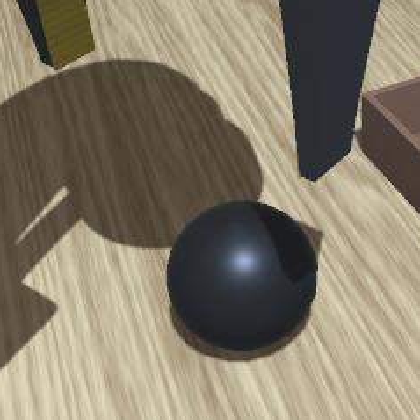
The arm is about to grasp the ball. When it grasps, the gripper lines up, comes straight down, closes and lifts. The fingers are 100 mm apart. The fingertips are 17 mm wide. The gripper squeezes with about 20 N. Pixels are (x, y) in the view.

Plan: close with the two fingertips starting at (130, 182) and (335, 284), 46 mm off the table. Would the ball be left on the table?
Yes
